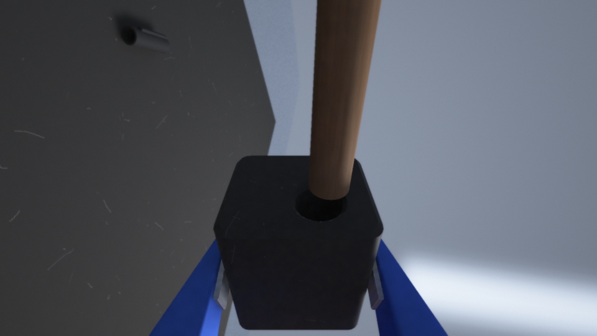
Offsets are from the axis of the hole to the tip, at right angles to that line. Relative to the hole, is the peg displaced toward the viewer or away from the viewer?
Away from the viewer
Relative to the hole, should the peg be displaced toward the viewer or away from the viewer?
Toward the viewer
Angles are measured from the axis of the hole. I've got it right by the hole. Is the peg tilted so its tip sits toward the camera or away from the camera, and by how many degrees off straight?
Tip away from the camera, 2°
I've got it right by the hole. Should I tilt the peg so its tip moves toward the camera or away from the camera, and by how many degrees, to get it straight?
Tip toward the camera, 2°
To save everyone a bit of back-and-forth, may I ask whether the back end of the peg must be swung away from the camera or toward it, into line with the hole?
Away
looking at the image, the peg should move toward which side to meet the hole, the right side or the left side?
the left side
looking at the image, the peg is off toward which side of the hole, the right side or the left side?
the right side
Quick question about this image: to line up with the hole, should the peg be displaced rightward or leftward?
It should be displaced leftward.
